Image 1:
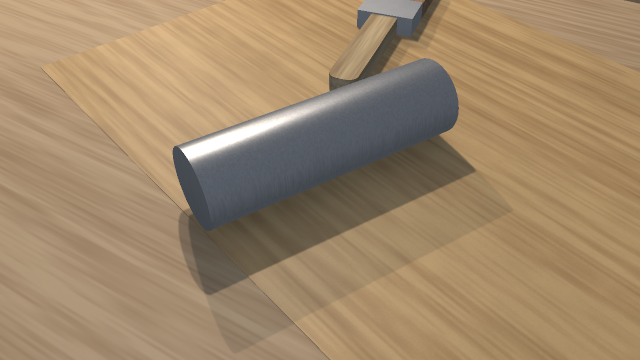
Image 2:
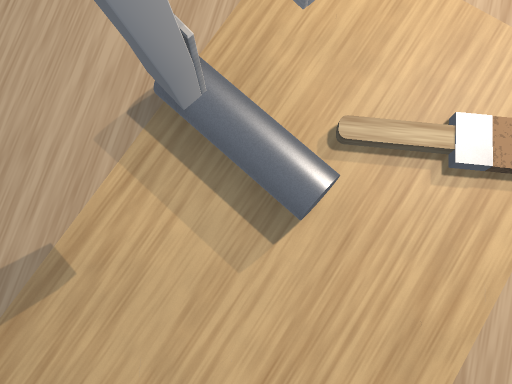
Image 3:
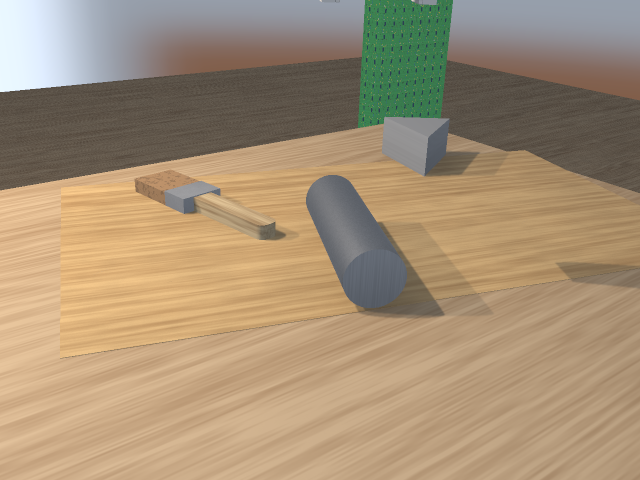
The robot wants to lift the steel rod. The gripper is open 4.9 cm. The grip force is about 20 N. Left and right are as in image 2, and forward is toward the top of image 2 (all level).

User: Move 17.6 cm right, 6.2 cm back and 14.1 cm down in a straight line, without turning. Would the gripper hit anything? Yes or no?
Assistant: No
